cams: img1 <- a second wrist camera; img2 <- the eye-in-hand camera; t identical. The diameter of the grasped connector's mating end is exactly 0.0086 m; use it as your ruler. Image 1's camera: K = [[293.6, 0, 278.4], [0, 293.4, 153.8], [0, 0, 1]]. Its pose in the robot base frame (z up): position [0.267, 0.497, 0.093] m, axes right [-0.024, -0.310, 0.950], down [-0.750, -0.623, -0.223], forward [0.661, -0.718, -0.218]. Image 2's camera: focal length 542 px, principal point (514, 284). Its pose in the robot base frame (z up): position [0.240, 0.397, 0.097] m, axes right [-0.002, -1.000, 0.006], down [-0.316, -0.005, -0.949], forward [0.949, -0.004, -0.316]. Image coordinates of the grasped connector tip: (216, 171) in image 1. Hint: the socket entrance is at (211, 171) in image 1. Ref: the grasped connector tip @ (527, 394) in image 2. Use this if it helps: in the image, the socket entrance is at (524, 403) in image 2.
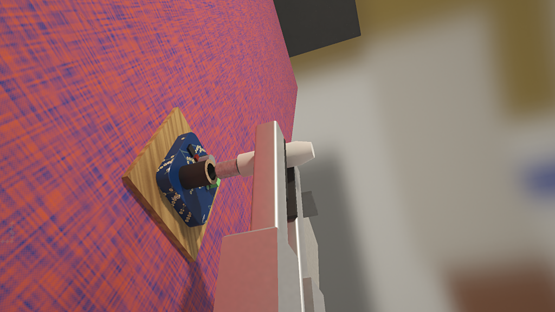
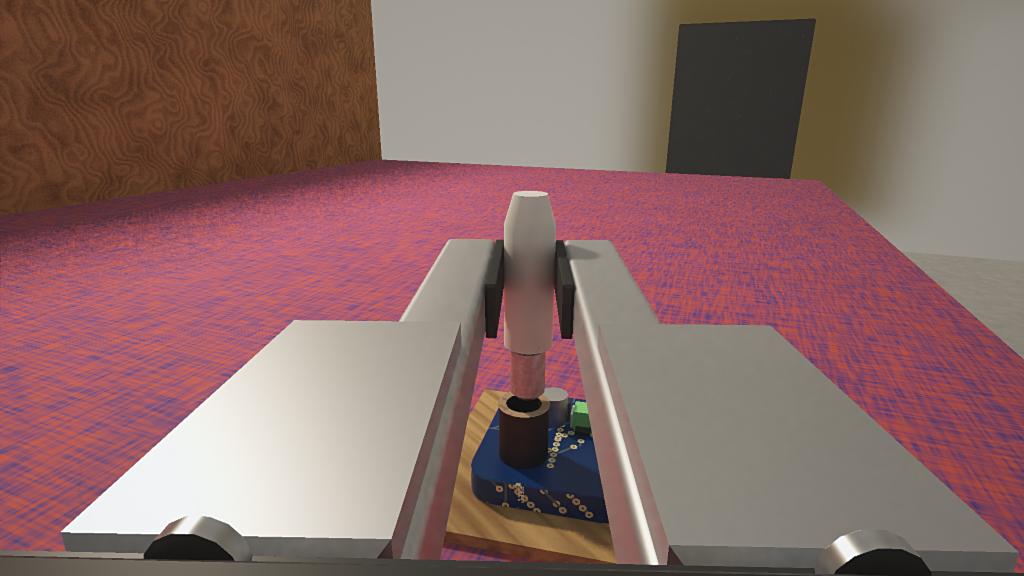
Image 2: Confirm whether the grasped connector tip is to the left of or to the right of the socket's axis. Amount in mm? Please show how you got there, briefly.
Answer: Tip at (527, 394), socket at (524, 403)
Gap along the axis ≈ 2.6 mm
Pushed straight in, it lands at (527, 403)
Its miss has a component of 3.3 px right
Scale that way ≈ 3.95 px/mm
Offset = 3.3 / 3.95 = 0.8 mm
Answer: 0.8 mm right
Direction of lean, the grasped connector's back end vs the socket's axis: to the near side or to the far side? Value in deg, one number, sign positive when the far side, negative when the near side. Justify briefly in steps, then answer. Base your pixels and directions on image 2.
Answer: Tip at (527, 394)
50 mm back along its center line: (530, 195)
If it were straight, that would be at (530, 195)
The difference has a component of 0.3 px to the near side
At about 0.72 px/mm, that's 0.3 / 0.72 = 0.4 mm
Its back end leans asin(0.4 / 50) = 0° that way
Answer: 0
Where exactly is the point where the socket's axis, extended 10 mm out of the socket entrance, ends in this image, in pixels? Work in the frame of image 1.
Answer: (229, 167)
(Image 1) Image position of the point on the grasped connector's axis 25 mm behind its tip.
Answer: (262, 161)
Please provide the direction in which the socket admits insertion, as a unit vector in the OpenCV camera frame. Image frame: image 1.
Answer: [-0.95, 0.22, 0.22]
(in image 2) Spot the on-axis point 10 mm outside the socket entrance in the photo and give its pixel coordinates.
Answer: (524, 367)
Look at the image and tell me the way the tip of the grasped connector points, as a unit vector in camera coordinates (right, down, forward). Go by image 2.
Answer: [-0.01, 0.95, 0.32]
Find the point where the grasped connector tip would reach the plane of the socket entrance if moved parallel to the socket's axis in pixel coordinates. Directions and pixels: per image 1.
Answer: (212, 172)
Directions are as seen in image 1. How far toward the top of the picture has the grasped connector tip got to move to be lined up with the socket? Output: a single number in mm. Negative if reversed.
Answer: 0.5
